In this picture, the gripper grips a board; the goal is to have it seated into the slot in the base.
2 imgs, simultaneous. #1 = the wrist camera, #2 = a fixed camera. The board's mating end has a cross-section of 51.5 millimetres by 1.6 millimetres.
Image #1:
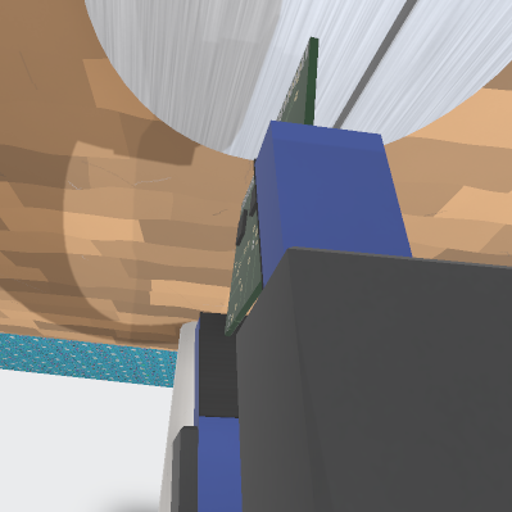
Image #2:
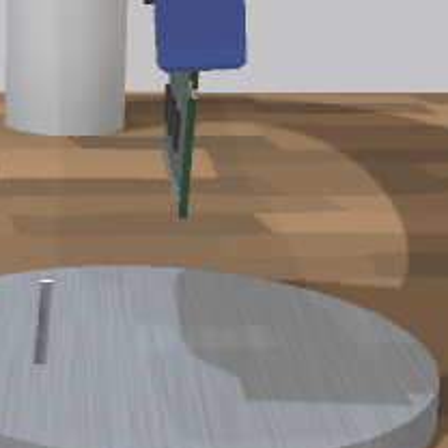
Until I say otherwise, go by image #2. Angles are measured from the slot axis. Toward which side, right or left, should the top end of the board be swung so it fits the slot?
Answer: left
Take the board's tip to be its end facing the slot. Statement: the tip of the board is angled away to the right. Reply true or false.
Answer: false
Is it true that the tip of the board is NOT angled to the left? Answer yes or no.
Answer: no
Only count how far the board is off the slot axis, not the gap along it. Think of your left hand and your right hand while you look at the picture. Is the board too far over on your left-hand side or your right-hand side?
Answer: It's too far over on the right-hand side.
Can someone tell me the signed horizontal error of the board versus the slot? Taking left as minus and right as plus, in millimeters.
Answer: +25.7 mm
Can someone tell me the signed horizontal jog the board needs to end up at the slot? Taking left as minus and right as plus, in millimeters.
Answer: -25.7 mm
